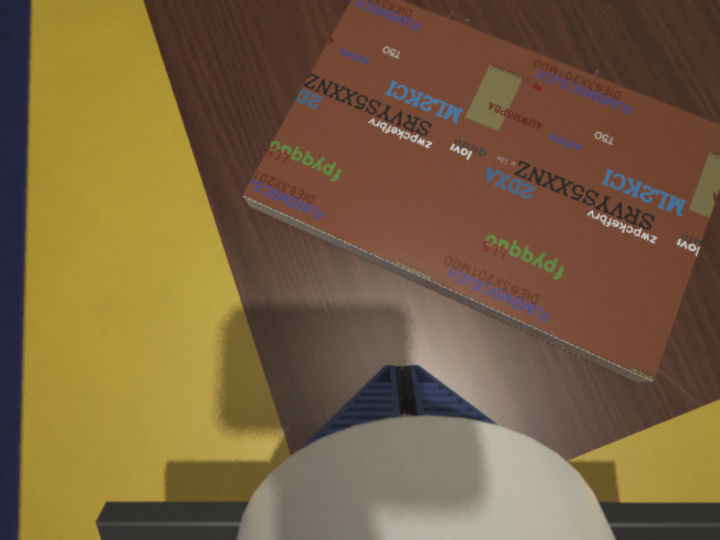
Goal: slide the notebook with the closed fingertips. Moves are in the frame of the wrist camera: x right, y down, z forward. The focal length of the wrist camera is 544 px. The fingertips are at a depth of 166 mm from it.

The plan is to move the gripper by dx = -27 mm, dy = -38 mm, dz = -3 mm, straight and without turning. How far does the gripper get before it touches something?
All the way

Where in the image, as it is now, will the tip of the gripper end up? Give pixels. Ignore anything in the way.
(312, 249)

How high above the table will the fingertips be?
18 mm

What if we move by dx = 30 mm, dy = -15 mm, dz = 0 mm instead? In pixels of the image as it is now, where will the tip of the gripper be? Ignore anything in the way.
(500, 322)

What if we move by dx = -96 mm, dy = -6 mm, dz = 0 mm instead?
(88, 354)
